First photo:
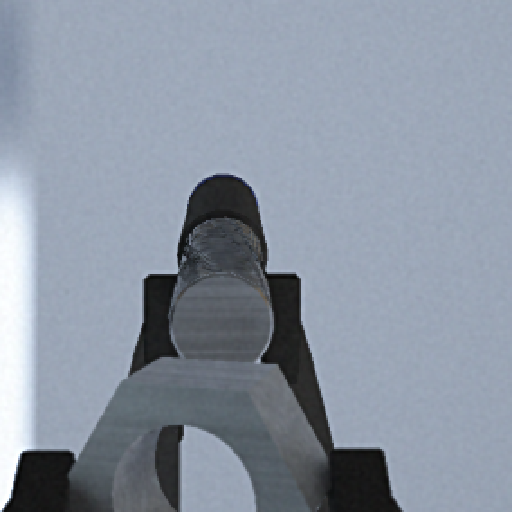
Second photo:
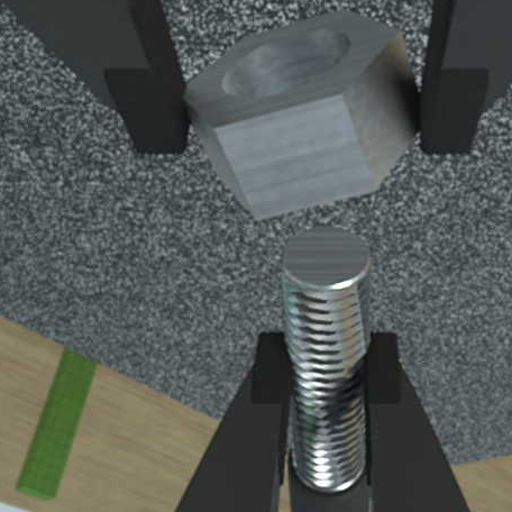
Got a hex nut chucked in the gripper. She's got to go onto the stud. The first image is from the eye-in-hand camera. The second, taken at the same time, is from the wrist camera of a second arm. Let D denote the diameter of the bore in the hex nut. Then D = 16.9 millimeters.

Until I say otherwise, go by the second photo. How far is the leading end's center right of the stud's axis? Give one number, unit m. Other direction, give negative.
-0.001
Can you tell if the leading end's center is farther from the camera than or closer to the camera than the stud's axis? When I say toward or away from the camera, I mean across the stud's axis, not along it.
closer
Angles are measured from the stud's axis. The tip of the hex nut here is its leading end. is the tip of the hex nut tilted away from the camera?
no
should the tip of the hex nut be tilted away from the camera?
yes
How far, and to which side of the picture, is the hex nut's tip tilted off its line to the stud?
17° to the right
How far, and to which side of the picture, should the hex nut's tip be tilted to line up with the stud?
17° to the left
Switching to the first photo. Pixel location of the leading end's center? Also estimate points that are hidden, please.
(219, 464)
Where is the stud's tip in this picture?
(221, 324)
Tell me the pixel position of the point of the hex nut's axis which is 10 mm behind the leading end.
(193, 490)
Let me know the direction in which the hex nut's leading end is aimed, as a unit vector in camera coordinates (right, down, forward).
[0.28, 0.00, 0.96]
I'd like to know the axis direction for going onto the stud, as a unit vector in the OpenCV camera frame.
[-0.02, -0.05, 1.00]
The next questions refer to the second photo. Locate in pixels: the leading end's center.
(319, 150)
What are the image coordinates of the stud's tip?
(325, 254)
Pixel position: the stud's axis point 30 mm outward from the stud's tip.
(323, 101)
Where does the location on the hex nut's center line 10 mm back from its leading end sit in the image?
(295, 86)
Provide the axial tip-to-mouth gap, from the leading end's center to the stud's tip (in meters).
0.029
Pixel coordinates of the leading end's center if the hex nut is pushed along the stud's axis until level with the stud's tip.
(323, 301)
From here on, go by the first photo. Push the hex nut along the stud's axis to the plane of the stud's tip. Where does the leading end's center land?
(220, 395)
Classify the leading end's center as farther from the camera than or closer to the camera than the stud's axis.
farther
